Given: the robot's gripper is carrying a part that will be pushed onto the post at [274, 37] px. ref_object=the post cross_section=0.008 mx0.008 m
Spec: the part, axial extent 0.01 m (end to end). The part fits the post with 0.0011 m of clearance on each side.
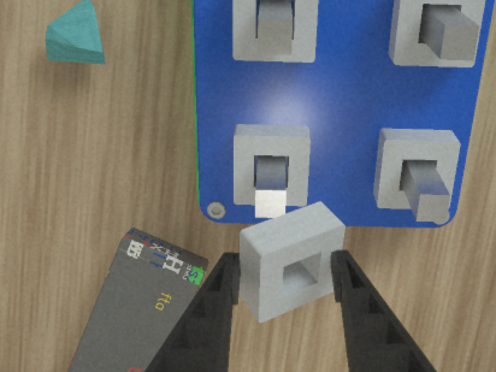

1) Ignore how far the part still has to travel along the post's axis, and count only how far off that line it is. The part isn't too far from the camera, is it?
Yes, it is.
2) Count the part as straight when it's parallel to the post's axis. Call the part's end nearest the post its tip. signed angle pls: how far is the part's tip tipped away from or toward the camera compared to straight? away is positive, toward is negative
-15°
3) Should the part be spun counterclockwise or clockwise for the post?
Clockwise
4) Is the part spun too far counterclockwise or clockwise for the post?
Counterclockwise
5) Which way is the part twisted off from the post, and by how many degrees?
Counterclockwise, 3°
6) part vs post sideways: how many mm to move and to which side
1 mm, left
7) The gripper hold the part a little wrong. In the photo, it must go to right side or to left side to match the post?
Left side
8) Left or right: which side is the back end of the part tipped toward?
Right
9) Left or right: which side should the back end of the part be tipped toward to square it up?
Left
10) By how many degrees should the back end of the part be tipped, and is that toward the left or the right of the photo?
31°, toward the left.
